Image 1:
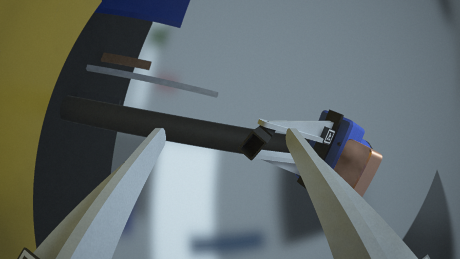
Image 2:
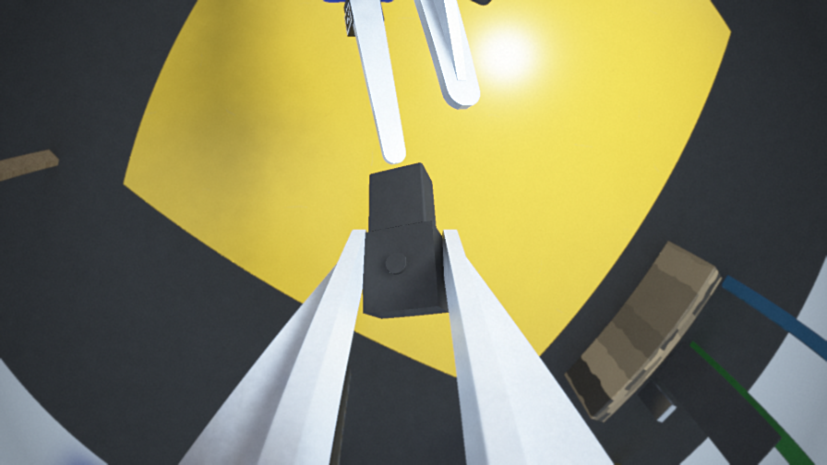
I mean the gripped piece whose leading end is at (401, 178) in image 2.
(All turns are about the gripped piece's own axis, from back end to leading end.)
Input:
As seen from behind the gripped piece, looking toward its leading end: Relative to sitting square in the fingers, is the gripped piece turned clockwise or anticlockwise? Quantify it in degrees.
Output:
18° anticlockwise

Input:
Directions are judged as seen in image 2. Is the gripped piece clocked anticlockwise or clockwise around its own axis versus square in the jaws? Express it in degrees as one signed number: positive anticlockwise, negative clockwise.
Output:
18

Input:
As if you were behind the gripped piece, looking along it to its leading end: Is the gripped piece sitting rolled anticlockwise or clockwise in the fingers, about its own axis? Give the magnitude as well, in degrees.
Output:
18° anticlockwise
